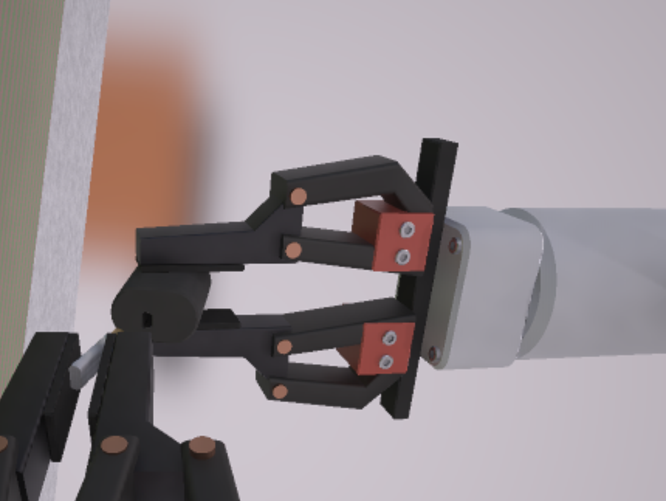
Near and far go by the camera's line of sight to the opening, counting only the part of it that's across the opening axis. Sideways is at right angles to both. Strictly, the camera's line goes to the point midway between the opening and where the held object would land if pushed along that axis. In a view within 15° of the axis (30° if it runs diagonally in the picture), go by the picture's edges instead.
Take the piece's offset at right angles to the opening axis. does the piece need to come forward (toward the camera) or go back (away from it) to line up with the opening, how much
back, 0.8 mm
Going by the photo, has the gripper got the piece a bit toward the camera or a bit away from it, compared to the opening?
A bit toward the camera, 0.8 mm.
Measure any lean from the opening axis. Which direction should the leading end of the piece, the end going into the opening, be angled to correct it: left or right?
left
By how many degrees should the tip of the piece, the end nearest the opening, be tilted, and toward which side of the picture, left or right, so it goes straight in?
8° to the left
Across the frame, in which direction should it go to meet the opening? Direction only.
right
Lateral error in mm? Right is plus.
-4.1 mm
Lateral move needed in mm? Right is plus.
4.1 mm
